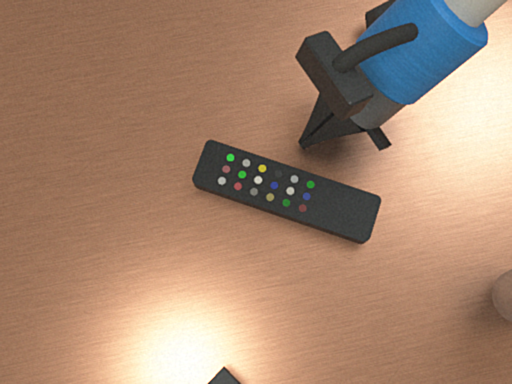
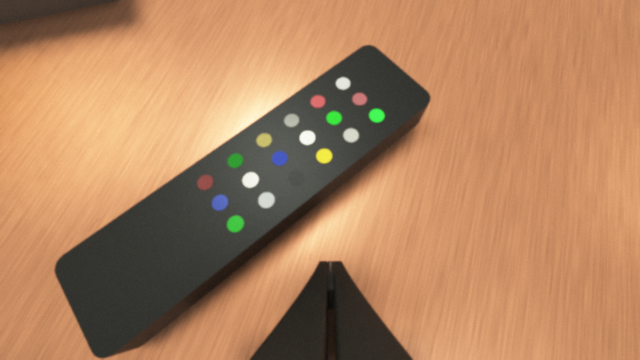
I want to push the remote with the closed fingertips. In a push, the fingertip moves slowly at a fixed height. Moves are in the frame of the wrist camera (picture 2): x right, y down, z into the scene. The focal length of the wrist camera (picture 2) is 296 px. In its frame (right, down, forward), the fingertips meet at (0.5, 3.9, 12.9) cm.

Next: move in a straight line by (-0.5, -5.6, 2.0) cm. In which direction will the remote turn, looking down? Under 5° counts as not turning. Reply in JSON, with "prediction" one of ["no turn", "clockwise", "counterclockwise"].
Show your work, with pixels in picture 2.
The push goes from (330, 269) to (320, 147).
In picture 2, it goes mostly up.
The center of mass is at (262, 181).
The push's line passes right of the center of mass.
Pushing up, right of the center of mass, turns it counterclockwise.
Answer: {"prediction": "counterclockwise"}
